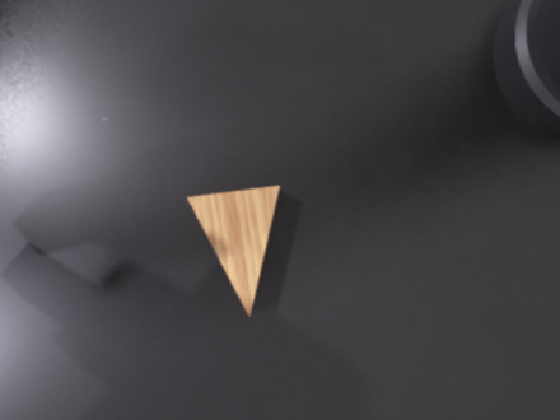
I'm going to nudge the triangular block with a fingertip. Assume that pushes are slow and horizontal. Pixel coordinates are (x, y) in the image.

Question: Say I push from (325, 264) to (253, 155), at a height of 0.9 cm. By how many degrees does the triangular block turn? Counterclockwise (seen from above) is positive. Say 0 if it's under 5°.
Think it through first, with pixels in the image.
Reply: In the image, it goes mostly up.
The center of mass is at (239, 233).
The push's line passes right of the center of mass.
Pushing up, right of the center of mass, turns it counterclockwise.
Answer: 35
